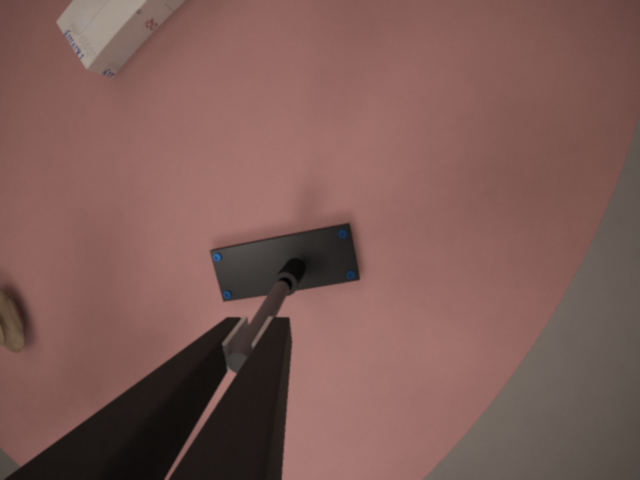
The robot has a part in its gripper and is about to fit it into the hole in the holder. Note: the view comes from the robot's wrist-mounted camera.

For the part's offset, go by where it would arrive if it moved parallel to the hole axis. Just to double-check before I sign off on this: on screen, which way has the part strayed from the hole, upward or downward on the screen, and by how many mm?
Upward, 3.8 mm
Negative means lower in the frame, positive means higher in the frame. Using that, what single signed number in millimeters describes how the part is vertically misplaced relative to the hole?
+3.8 mm
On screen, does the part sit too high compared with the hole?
Yes
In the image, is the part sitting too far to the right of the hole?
Yes
